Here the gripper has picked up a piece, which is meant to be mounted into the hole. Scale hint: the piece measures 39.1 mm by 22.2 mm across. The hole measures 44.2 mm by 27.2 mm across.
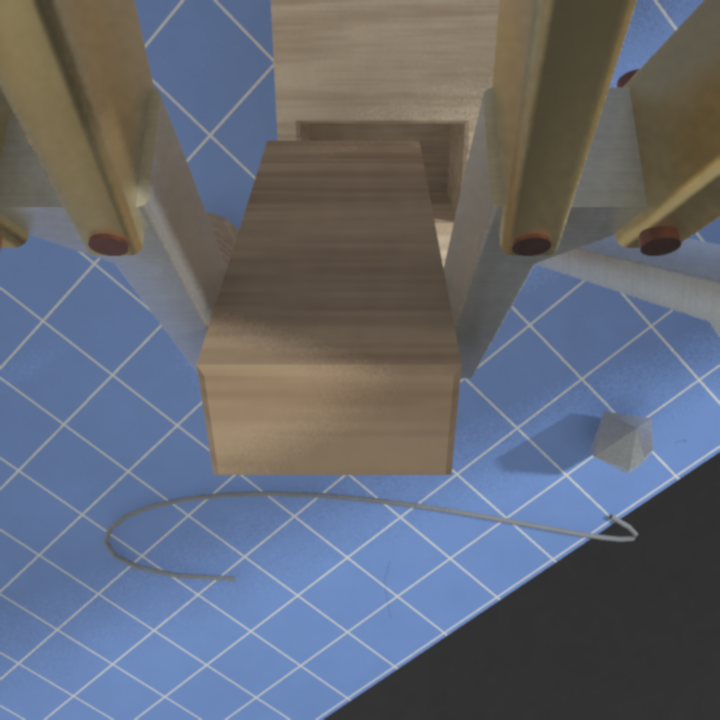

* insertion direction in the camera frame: [0.00, -0.45, 0.89]
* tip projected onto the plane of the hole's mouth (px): (344, 174)
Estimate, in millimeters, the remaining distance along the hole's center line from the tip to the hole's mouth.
Hard to tell when looking along the axis: about 0 to 13 mm. A side view would help.
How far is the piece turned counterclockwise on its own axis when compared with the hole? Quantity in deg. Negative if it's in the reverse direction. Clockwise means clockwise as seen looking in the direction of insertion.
0.0
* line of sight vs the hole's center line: 13.4°
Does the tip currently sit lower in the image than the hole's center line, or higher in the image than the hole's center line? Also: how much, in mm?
0 mm
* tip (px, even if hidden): (343, 180)
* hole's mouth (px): (381, 175)
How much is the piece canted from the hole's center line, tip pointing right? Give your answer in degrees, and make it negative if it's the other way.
-0.2
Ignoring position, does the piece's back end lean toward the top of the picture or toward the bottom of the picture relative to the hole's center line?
down
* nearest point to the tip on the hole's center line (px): (382, 180)
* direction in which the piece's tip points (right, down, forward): [0.00, -0.57, 0.82]
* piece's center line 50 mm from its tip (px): (339, 268)
